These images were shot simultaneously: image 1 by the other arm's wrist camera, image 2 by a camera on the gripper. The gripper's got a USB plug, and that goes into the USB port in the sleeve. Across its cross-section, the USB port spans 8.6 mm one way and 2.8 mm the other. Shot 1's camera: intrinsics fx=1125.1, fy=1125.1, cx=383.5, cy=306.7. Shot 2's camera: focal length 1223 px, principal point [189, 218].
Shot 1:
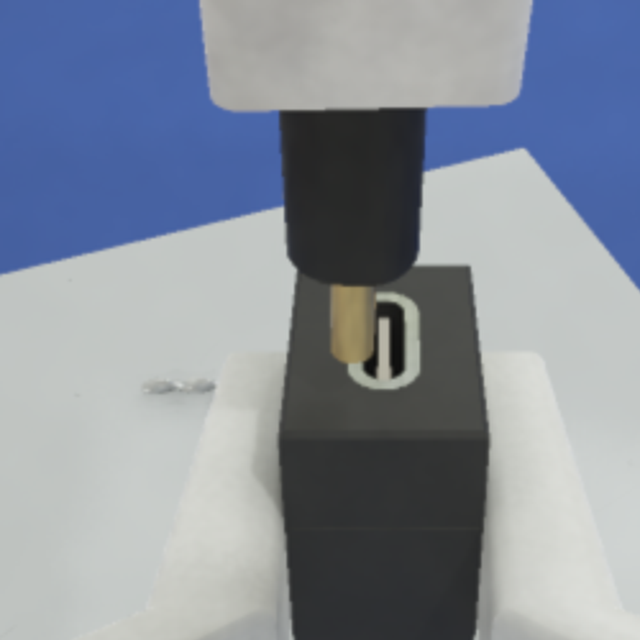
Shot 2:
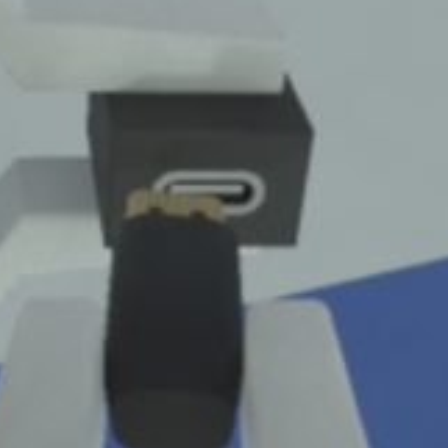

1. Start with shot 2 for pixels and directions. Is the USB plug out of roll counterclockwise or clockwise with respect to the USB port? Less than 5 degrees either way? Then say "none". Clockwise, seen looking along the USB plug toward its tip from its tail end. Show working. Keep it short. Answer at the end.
Across its tip, its midline runs from [128, 199] to [222, 207]
Matched to the USB port, that would run from [128, 200] to [222, 206]
So it's rolled about 2° clockwise
Answer: none
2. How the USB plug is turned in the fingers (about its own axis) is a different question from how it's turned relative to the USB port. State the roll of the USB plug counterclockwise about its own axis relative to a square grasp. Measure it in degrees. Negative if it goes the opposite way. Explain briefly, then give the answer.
Across its tip, its midline runs from [128, 199] to [222, 207]
Square in the fingers, that would run from [128, 202] to [222, 204]
So it's rolled about 6° clockwise
Answer: -6
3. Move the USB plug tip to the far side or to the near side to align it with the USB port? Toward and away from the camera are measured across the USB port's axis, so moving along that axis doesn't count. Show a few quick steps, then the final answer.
Shot 2: tip at [175, 203], USB port at [208, 193]
Shot 1: tip at [354, 316], USB port at [383, 339]
Let g be the gap along the axis, d the offset away from shot 2's camera, and s the offset to the right in shot 2
s ≈ -3.1 mm
In shot 2 it looks 0.0 mm out along the axis: 0.54 g + 0.84 d + 0.02 s = 0.0
In shot 1 it looks 1.4 mm out along the axis: 0.79 g + 0.19 d + 0.58 s = 1.4
Solving: g = 4.8 mm, d = -3.0 mm
Answer: far side
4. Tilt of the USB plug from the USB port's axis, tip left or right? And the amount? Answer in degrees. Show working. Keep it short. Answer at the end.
Tip at [175, 203]
20 mm back along its center line: [173, 348]
If it were straight, that would be at [211, 345]
The difference has a component of 37.2 px left
At about 13.6 px/mm, that's 37.2 / 13.6 = 2.7 mm
Its tail end leans asin(2.7 / 20) = 8° that way, so its tip points right
Answer: right, 8 degrees
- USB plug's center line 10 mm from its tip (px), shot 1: [354, 186]
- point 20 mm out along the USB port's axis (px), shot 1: [383, 54]
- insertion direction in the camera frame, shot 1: [0.00, 0.81, 0.59]
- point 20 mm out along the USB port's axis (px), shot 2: [248, 325]
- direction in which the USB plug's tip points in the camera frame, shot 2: [0.00, -0.55, 0.84]
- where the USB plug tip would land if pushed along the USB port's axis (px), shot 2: [168, 176]
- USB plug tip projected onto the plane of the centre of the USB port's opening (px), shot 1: [355, 375]
